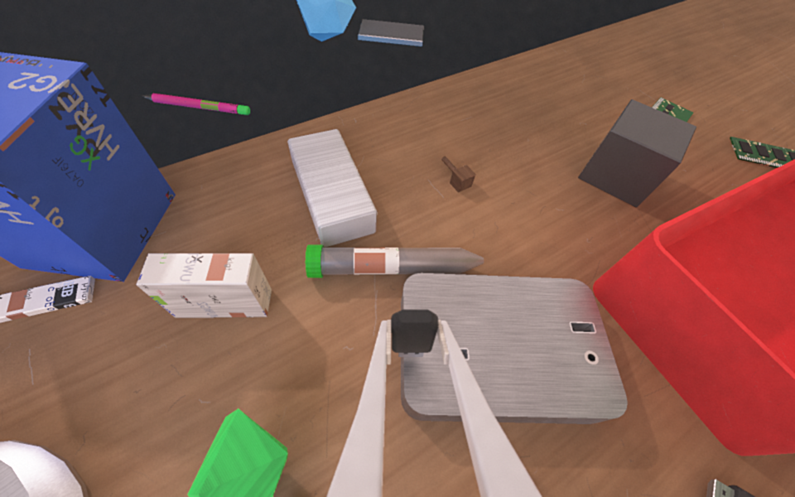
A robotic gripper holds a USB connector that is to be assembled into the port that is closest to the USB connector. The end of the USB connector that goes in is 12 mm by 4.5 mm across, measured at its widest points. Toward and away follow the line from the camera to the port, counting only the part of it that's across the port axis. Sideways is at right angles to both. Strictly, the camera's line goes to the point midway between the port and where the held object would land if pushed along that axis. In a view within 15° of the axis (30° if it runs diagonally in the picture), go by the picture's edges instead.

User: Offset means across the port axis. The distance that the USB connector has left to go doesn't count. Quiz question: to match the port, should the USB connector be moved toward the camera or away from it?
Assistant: Away from it
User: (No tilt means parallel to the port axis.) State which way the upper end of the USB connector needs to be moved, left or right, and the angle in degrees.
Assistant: Right, 3.0 degrees
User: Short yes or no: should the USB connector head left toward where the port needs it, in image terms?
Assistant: No
